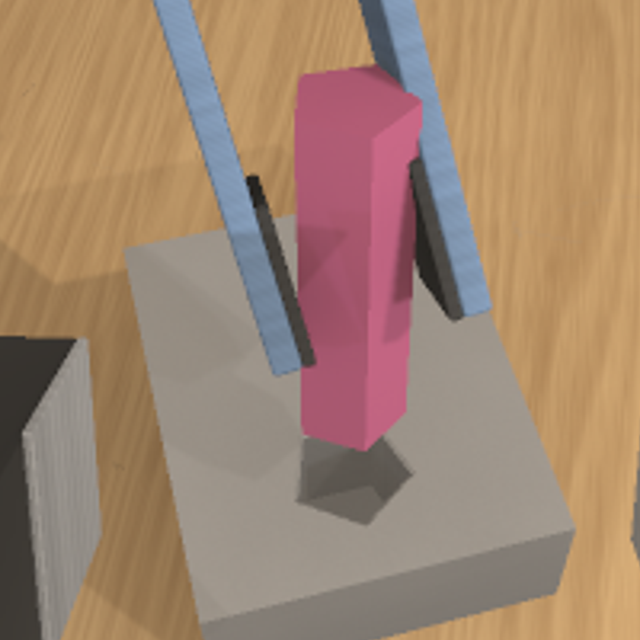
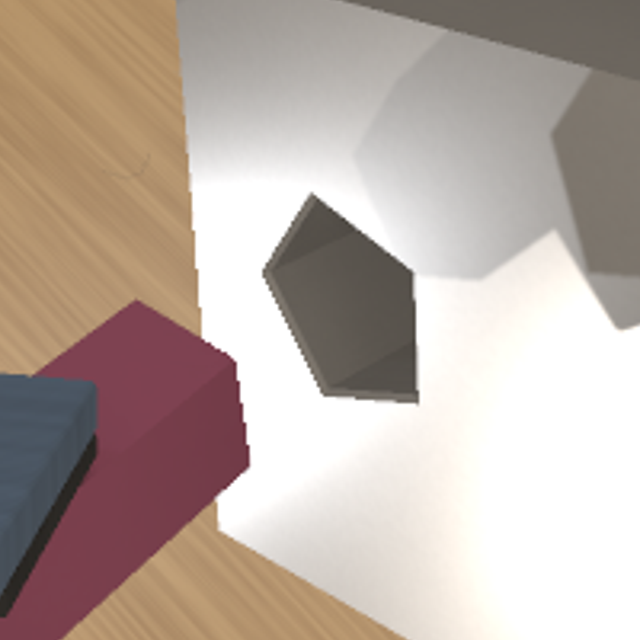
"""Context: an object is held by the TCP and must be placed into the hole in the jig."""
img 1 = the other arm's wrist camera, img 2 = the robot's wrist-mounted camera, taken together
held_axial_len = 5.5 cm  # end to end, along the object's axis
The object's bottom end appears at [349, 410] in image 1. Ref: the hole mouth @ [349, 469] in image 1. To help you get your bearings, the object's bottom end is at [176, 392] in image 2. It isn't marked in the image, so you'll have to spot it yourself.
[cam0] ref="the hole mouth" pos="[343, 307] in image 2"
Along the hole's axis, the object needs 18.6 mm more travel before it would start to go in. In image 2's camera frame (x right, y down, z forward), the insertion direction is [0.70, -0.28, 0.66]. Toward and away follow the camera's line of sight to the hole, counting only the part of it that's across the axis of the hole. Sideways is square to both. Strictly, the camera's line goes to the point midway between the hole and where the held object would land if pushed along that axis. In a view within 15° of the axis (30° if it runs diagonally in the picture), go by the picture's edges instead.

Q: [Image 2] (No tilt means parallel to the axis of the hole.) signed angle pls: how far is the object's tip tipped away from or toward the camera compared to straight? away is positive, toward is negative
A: +6°
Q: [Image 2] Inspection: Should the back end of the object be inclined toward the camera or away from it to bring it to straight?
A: The back end should be inclined 6° away from the camera.
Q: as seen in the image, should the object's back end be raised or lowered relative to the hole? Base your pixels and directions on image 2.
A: it should be raised.
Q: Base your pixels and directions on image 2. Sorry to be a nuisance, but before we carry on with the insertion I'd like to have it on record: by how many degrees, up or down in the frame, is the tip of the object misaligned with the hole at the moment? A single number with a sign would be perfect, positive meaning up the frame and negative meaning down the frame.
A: +9°
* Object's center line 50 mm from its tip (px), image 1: [352, 131]
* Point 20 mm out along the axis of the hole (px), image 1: [348, 403]
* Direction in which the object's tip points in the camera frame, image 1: [-0.03, 0.73, 0.68]
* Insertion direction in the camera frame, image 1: [-0.01, 0.58, 0.81]
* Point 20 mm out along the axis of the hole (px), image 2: [164, 401]
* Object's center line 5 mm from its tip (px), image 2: [135, 425]
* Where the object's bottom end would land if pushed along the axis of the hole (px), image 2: [340, 306]
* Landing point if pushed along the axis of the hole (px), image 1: [350, 471]
